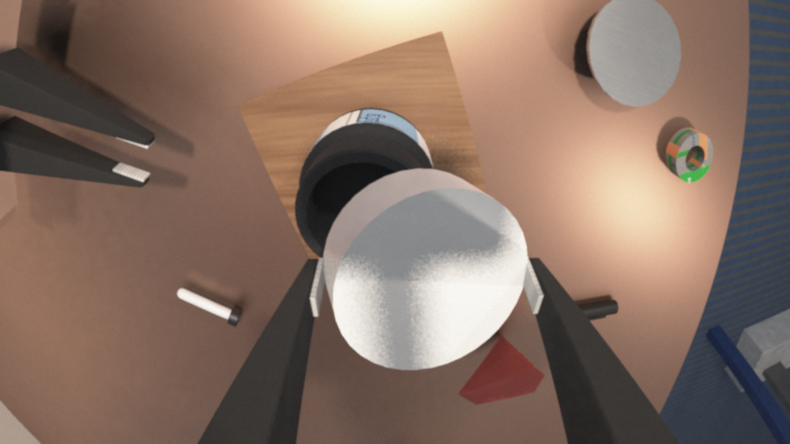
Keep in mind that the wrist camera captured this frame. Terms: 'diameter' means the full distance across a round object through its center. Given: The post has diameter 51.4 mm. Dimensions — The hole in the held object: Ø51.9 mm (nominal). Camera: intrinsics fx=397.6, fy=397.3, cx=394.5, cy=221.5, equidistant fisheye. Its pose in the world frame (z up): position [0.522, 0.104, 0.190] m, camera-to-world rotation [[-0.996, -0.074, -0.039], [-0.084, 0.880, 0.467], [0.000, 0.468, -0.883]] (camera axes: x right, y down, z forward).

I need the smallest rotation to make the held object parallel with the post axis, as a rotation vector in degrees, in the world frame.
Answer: [-7, 16, 0]
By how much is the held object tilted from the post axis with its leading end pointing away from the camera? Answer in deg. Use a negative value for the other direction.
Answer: 7
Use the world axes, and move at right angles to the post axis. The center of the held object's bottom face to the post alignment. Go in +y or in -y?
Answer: +y
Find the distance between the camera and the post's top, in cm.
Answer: 14.5 cm
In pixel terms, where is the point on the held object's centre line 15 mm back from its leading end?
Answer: (432, 281)
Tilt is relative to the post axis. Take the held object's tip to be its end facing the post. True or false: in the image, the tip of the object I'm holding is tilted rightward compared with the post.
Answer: False
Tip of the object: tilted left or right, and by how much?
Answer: Left by 16°
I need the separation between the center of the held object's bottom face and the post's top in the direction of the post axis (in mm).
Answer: 27 mm
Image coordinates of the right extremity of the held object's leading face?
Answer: (493, 249)
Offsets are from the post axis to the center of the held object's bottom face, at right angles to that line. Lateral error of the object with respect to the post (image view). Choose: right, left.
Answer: Right
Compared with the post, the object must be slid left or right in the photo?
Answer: Left
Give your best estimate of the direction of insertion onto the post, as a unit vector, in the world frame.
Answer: [0.00, 0.00, -1.00]
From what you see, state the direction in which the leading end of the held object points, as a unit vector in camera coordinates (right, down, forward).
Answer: [-0.28, -0.36, 0.89]
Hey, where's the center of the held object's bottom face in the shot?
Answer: (414, 257)
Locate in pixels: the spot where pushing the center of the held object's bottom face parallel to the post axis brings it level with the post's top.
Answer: (411, 217)
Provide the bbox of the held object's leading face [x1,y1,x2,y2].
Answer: [323, 168, 493, 331]
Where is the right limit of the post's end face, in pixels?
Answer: (430, 219)
